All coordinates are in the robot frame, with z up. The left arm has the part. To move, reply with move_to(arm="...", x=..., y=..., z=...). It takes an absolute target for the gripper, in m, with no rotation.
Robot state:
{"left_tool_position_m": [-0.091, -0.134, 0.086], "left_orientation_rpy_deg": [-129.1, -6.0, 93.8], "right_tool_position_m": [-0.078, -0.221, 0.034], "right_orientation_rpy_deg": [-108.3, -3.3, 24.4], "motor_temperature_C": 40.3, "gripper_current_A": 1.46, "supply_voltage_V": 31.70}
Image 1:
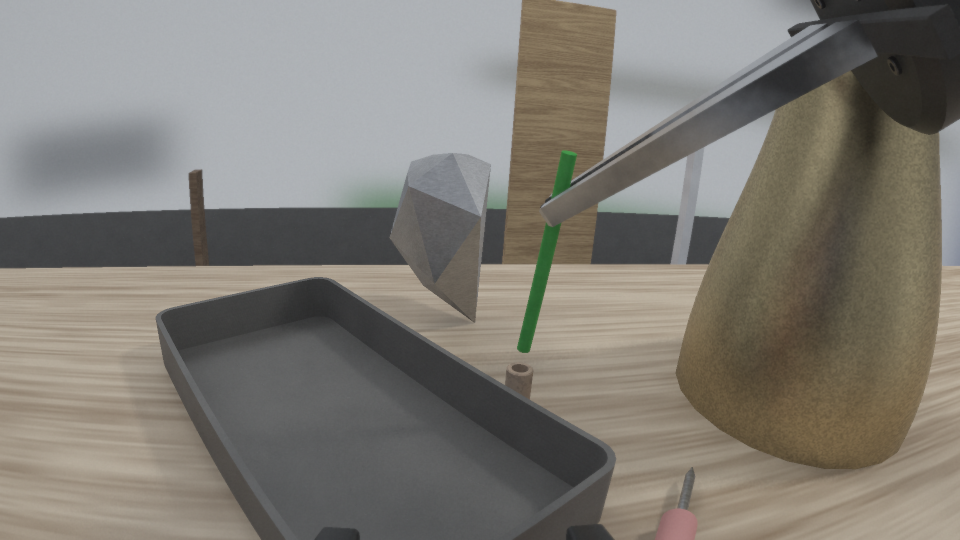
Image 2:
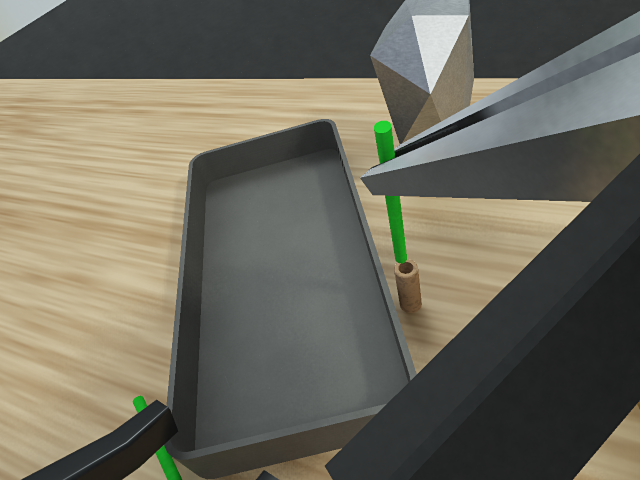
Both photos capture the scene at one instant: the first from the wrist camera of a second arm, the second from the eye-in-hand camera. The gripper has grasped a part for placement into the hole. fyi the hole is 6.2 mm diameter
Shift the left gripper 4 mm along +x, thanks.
move_to(arm="left", x=-0.087, y=-0.134, z=0.086)

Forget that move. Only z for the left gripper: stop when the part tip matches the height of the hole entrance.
move_to(arm="left", x=-0.091, y=-0.134, z=0.077)
